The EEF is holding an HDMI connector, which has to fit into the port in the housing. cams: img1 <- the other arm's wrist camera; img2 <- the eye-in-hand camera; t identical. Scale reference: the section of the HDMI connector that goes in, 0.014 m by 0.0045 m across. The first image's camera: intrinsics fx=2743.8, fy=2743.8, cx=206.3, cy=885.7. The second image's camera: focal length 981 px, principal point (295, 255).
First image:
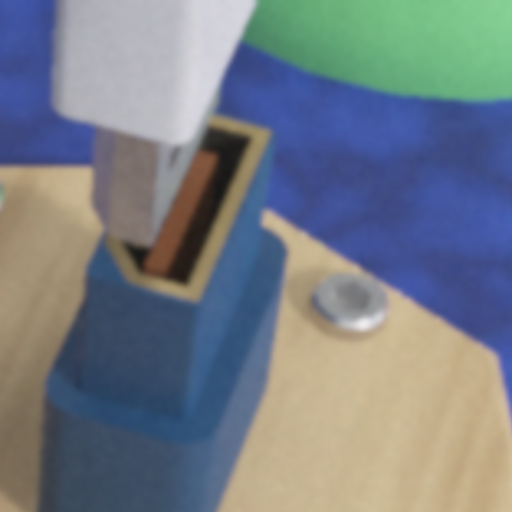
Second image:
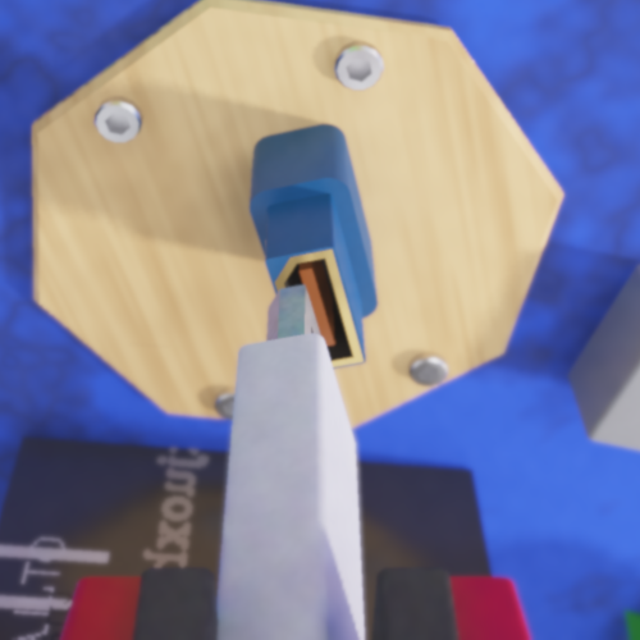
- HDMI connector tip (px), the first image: (149, 166)
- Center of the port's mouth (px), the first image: (182, 200)
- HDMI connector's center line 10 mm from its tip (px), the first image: (161, 33)
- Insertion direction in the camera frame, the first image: [-0.09, 0.55, 0.83]
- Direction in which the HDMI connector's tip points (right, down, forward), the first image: [-0.08, 0.56, 0.82]
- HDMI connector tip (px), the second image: (299, 336)
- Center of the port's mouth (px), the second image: (317, 313)
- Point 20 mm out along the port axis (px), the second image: (321, 454)
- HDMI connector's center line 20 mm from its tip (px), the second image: (297, 482)
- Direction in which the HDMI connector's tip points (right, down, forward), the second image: [0.01, -0.60, 0.80]
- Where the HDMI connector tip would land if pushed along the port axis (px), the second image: (299, 321)
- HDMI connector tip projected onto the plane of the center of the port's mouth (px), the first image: (146, 197)
